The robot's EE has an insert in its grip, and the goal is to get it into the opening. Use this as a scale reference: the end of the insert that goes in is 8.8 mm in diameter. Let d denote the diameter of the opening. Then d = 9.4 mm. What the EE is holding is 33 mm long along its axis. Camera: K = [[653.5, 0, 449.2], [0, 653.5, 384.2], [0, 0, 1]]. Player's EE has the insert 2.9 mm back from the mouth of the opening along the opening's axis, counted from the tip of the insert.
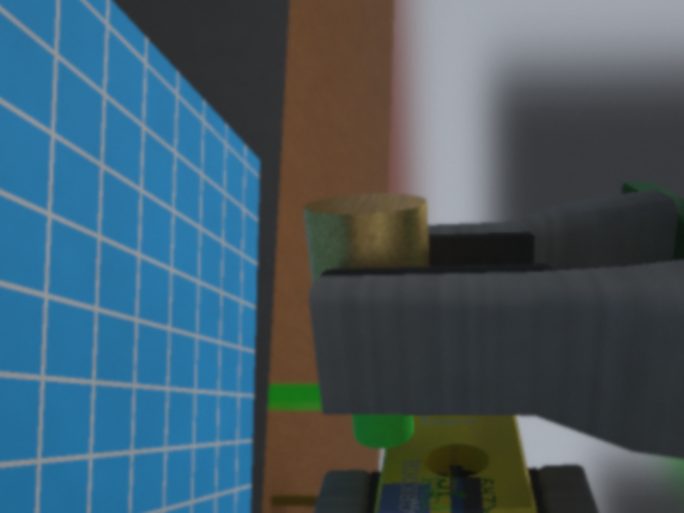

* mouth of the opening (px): (457, 460)
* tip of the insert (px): (384, 434)
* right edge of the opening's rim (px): (489, 458)
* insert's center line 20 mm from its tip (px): (373, 303)
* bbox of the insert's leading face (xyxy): [355, 421, 412, 448]
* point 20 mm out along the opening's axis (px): (454, 329)
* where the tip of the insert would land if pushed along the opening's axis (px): (385, 451)
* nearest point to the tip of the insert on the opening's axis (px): (456, 442)
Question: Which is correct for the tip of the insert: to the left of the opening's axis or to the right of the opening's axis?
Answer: left
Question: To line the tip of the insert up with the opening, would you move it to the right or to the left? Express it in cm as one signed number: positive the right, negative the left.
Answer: 1.0
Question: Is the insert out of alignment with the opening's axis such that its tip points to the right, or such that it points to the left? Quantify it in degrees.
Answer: 0°
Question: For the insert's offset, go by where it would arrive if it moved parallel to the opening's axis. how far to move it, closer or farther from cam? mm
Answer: closer, 4 mm
